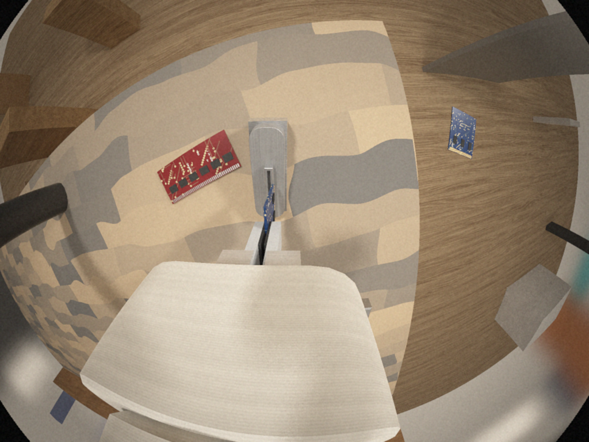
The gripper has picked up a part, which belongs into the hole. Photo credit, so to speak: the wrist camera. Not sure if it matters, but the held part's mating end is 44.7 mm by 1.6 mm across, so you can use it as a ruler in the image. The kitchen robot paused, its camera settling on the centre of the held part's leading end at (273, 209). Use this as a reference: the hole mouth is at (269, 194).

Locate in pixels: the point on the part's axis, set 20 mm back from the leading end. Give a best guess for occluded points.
(271, 219)
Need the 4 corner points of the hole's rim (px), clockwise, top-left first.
(266, 170), (270, 170), (272, 215), (269, 215)
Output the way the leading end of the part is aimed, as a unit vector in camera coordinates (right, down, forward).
[0.00, -0.41, 0.91]
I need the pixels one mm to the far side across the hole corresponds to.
1.0
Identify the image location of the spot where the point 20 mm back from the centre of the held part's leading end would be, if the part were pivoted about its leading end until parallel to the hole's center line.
(272, 226)
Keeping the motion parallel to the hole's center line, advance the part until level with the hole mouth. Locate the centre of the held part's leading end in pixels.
(274, 202)
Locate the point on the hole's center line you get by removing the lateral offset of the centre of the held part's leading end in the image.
(268, 201)
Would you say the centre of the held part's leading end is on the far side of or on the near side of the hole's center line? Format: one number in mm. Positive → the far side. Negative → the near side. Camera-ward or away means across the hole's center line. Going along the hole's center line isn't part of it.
7.5
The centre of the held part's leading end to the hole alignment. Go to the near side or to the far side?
Near side
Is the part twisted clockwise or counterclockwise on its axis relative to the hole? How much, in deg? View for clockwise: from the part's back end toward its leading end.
Counterclockwise, 1.1°
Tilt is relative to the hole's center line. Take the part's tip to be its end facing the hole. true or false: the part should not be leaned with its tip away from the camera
true
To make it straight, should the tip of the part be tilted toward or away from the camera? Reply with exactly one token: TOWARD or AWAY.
TOWARD
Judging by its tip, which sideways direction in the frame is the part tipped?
Right
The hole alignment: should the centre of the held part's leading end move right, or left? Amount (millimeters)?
Left, 4.9 mm
